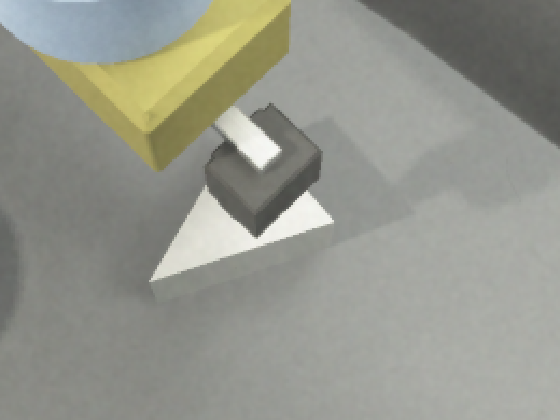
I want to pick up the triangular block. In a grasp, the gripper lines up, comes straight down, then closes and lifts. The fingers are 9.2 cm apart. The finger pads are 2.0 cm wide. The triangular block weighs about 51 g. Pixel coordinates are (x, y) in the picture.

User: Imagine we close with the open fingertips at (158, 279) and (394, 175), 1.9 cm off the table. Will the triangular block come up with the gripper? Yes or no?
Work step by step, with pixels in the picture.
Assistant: Way in: a finger hits the triangular block at (156, 280).
Answer: No
